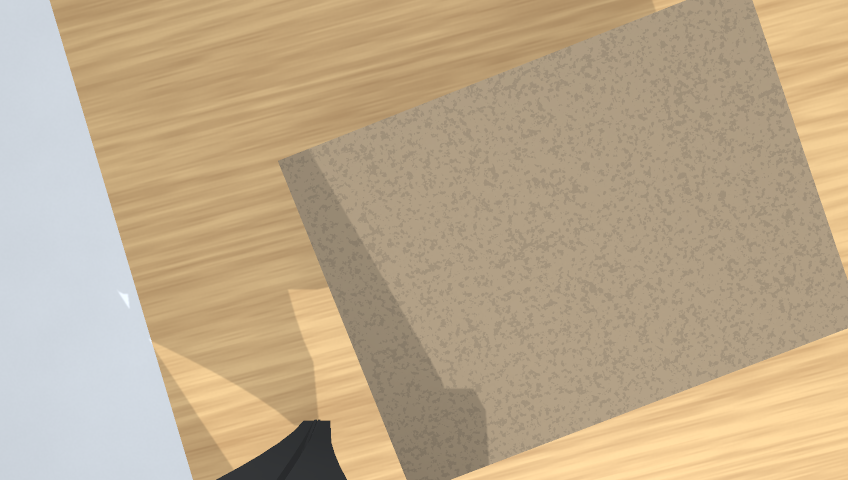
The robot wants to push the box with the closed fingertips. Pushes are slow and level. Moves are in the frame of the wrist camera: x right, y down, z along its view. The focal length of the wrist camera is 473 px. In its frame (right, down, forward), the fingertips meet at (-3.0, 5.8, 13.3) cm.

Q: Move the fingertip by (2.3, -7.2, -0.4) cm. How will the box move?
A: It slides, and turns clockwise by about 20° (seen from above).
